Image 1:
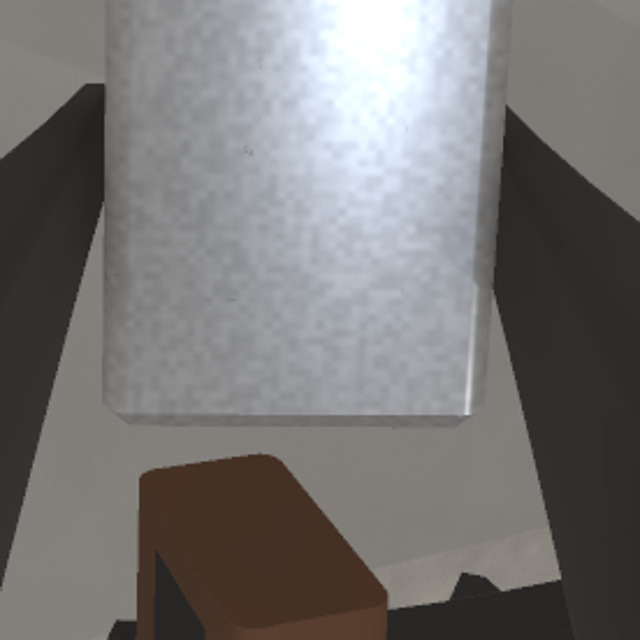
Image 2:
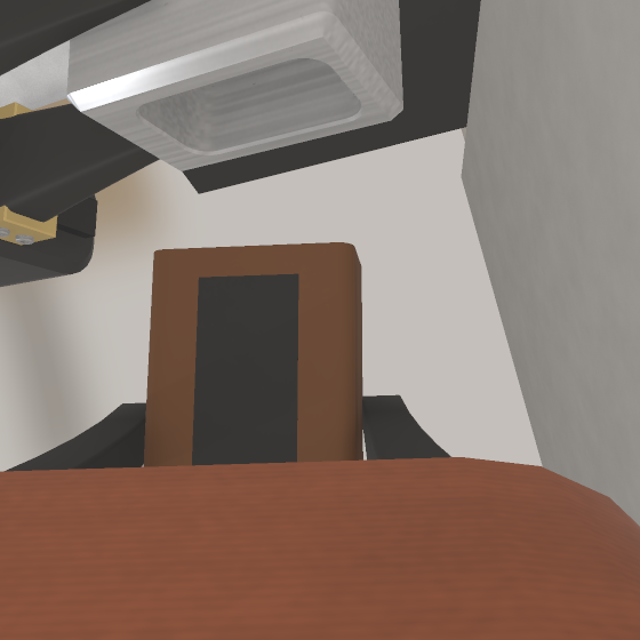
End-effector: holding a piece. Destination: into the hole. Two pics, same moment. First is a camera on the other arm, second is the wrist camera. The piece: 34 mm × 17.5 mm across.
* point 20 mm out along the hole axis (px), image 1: (266, 475)
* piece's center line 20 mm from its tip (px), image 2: (259, 374)
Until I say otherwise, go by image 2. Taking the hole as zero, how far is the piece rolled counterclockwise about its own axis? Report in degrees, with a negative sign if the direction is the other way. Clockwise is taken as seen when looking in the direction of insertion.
-18
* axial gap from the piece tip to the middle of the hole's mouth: 28.1 mm
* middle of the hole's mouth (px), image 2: (250, 113)
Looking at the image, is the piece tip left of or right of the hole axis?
right
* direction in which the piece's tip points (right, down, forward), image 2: [0.00, -0.98, 0.18]
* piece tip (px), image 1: (256, 533)
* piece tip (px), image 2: (261, 260)
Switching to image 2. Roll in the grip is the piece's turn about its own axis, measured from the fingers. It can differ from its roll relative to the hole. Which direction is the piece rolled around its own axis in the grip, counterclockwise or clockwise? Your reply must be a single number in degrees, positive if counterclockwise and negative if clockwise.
+8
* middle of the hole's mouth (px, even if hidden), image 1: (273, 301)
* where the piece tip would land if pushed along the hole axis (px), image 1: (265, 293)
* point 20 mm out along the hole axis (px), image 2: (249, 217)
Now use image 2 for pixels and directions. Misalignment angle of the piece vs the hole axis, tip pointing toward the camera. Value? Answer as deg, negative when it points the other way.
+1
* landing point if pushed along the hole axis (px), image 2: (261, 112)
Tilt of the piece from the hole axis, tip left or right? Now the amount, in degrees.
right, 1°
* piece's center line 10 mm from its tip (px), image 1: (253, 615)
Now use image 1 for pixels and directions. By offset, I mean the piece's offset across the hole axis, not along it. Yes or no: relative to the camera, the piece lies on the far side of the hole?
Yes
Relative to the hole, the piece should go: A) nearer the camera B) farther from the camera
A
